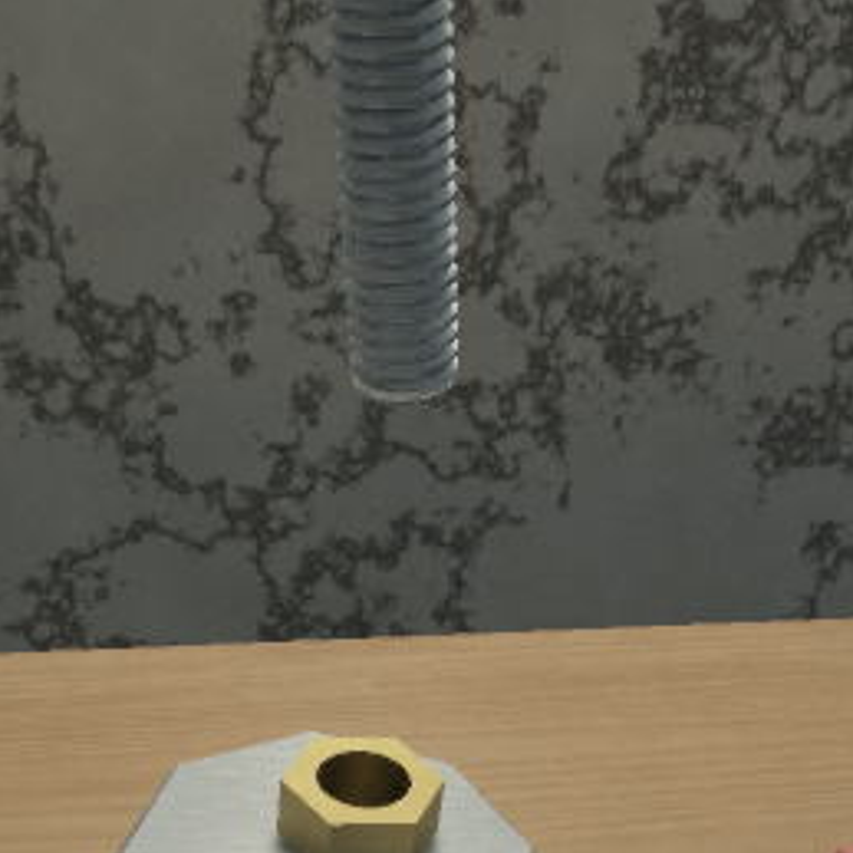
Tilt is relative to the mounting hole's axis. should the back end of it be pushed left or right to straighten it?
right

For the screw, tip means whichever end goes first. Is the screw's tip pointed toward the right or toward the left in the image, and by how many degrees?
Toward the right, 8°

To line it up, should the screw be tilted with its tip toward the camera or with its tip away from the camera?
Tilt it 7° with its tip toward the camera.

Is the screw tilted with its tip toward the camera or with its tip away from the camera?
It's tilted 7° with its tip away from the camera.

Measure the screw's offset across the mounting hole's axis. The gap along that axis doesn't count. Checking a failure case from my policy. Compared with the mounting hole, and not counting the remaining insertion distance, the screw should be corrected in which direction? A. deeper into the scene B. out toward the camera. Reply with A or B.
B

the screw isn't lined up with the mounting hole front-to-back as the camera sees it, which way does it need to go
forward, toward the camera
